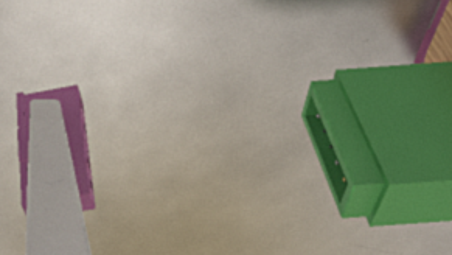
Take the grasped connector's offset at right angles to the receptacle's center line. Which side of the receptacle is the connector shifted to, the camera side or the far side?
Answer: The camera side, 21.3 mm.
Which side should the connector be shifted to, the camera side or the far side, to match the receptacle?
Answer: The far side, 21.3 mm.
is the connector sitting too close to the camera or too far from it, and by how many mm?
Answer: too close to the camera, 21.3 mm
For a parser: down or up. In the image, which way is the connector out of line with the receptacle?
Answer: up
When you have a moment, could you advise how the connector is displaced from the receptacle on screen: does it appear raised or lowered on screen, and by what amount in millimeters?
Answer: Raised, 5.3 mm
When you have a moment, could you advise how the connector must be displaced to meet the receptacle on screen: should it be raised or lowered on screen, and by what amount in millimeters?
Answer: Lowered, 5.3 mm
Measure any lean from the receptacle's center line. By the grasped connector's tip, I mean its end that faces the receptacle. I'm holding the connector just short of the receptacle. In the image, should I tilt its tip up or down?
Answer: Down
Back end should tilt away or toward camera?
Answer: toward
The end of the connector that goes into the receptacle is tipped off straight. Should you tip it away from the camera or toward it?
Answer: away
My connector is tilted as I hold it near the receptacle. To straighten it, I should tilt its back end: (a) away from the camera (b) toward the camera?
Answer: b
